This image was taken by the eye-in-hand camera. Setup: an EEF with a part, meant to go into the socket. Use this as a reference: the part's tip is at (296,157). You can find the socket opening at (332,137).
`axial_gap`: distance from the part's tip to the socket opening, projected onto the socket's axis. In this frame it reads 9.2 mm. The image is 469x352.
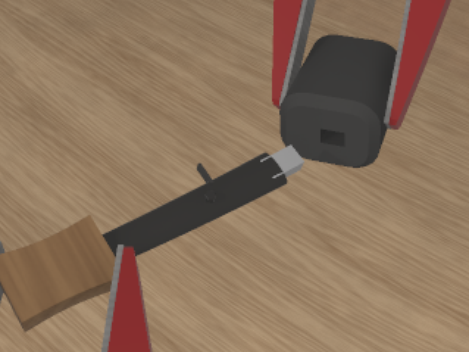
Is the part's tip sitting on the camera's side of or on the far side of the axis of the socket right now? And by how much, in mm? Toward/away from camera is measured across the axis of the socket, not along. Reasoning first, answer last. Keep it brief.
Tip at (296,157), socket at (332,137)
Gap along the axis ≈ 9.2 mm
Pushed straight in, it lands at (307,133)
Its miss has a component of 5.8 px away from the camera
Scale that way ≈ 3.02 px/mm
Offset = 5.8 / 3.02 = 1.9 mm
So: 1.9 mm to the far side

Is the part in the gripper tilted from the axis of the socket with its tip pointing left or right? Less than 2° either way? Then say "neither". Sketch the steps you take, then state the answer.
Tip at (296,157)
50 mm back along its center line: (106,251)
If it were straight, that would be at (213,319)
The difference has a component of 132.7 px left
At about 5.07 px/mm, that's 132.7 / 5.07 = 26.2 mm
Its back end leans asin(26.2 / 50) = 32° that way, so its tip points right
So: right

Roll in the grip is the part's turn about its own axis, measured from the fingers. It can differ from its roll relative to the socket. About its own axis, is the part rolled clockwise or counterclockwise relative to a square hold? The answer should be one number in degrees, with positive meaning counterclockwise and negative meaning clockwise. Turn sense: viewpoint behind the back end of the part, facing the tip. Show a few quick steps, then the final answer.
Across its tip, its midline runs from (289,148) to (303,165)
Square in the fingers, that would run from (289,151) to (303,162)
So it's rolled about 22° clockwise
So: -22

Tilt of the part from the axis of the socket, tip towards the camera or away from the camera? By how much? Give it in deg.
12° towards

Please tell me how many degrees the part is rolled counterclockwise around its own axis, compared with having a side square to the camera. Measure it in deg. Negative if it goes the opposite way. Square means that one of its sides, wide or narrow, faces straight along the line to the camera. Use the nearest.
20

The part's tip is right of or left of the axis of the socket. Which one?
left

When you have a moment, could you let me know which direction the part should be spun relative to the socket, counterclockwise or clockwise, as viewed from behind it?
Counterclockwise

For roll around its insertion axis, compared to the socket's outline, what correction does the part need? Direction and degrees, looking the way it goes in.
Counterclockwise 22°
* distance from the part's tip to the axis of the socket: 6.2 mm
